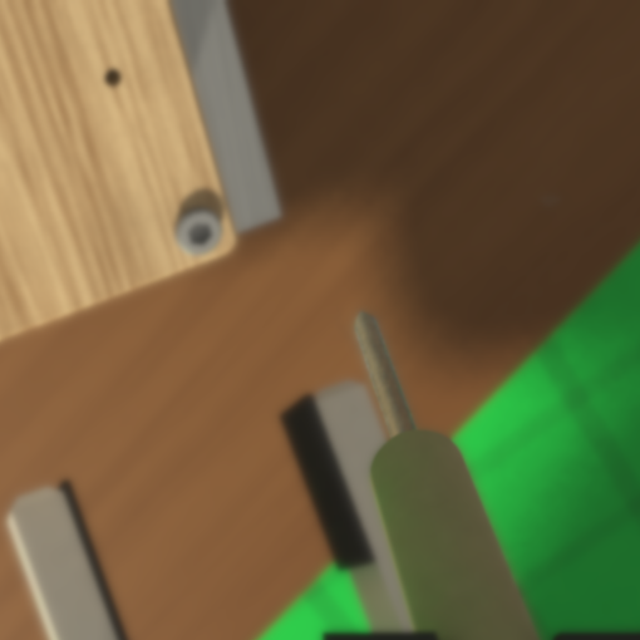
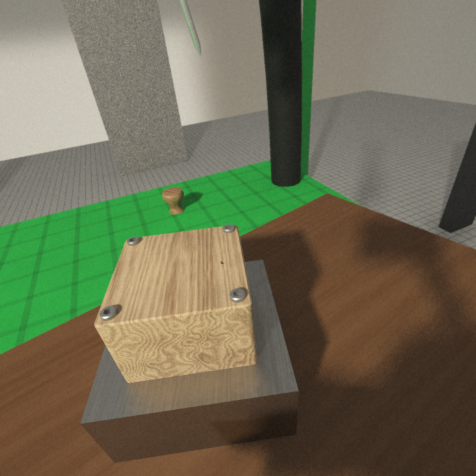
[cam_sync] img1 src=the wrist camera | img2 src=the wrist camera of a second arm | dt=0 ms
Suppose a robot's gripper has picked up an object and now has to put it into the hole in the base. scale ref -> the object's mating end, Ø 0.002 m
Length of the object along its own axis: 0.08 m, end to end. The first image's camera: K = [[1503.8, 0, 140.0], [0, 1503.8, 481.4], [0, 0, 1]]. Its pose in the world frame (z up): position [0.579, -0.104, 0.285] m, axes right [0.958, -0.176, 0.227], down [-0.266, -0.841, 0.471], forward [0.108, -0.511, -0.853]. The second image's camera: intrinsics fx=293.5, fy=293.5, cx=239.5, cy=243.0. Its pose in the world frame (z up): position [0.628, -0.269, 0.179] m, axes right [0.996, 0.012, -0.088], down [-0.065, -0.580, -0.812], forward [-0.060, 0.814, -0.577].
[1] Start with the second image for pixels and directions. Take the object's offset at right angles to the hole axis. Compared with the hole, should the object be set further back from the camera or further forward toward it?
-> Further back
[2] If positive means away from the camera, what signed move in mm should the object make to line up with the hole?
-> +0.7 mm
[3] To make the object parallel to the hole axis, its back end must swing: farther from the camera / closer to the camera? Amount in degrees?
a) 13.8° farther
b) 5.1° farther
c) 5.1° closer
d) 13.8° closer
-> c
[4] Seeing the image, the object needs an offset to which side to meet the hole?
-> The left
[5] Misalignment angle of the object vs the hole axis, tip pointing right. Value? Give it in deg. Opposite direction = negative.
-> 12.1
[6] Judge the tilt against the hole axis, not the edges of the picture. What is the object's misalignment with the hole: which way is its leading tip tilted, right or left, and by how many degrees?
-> Right, 12.1 degrees
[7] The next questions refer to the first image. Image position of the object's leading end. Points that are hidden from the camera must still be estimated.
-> (360, 311)
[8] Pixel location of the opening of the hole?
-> (112, 77)
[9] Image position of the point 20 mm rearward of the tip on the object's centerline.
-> (396, 413)
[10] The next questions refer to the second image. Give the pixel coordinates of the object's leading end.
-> (200, 55)
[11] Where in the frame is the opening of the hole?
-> (222, 262)
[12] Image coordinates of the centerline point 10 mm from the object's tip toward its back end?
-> (188, 17)
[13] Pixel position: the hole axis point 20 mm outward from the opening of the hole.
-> (217, 227)
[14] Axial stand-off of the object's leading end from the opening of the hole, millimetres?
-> 83.7 mm
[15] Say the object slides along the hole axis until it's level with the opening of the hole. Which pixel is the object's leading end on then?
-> (229, 262)
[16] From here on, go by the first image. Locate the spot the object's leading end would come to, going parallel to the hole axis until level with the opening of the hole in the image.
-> (137, 73)
